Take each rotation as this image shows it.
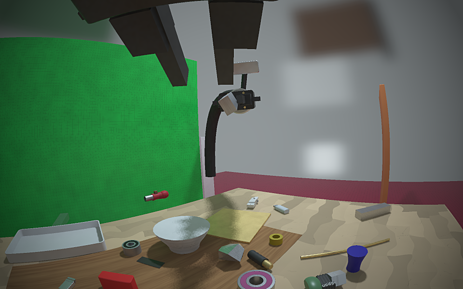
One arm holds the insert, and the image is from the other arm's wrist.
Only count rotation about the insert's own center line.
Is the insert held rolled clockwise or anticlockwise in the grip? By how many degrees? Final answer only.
26 deg anticlockwise

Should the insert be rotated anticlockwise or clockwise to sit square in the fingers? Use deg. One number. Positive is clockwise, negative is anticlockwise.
26

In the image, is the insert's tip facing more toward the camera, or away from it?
toward
